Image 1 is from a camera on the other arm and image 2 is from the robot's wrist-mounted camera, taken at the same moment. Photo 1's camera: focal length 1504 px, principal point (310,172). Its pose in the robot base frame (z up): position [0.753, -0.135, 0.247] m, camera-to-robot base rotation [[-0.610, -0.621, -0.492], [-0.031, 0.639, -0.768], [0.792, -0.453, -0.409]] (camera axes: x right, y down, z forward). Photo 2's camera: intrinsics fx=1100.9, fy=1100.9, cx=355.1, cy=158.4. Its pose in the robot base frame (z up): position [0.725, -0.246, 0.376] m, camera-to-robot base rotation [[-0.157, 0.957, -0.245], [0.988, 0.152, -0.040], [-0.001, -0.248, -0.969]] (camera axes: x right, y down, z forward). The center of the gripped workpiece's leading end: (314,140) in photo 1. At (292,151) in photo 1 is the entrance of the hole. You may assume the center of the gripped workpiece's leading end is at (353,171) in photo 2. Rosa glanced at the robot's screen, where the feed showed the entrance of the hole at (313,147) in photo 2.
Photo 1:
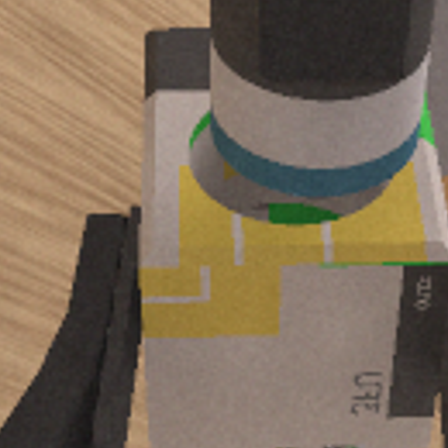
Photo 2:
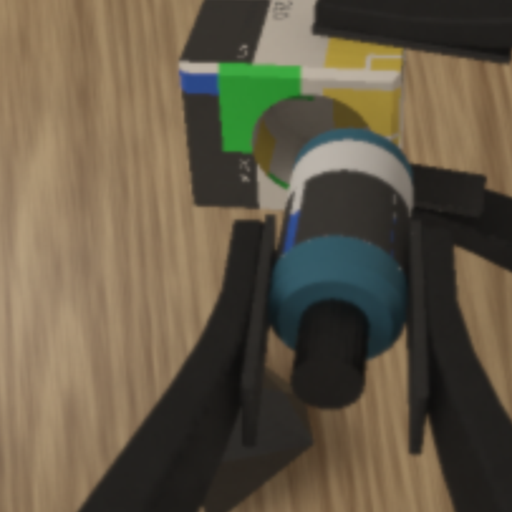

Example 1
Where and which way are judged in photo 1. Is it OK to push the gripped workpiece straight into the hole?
No. Shift the gripped workpiece 2 mm left and 8 mm away from the camera. Then slide it straight in.
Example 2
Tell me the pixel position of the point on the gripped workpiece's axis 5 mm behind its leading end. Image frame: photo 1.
(316,102)
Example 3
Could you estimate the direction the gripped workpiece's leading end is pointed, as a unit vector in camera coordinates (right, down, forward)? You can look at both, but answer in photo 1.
[-0.04, 0.73, 0.68]
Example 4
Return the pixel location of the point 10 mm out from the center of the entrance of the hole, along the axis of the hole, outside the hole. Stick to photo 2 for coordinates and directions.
(307,179)
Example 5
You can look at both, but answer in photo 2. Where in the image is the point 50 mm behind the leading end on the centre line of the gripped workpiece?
(327,381)
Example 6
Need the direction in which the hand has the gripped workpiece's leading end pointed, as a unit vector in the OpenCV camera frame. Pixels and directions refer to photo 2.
[0.07, -0.58, 0.81]
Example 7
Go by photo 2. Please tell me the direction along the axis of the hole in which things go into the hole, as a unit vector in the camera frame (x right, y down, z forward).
[0.08, -0.58, 0.81]
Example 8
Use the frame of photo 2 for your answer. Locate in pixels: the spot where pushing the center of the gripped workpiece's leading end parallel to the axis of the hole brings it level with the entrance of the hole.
(357,142)
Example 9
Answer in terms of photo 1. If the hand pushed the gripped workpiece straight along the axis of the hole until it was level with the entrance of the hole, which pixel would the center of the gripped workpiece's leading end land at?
(310,202)
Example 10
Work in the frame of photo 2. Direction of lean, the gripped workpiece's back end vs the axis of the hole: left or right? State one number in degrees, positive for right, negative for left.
0
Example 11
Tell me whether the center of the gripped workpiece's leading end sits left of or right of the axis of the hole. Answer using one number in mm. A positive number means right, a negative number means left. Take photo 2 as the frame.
+8
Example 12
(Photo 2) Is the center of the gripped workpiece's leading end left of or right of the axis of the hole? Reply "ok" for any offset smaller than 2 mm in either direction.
Right
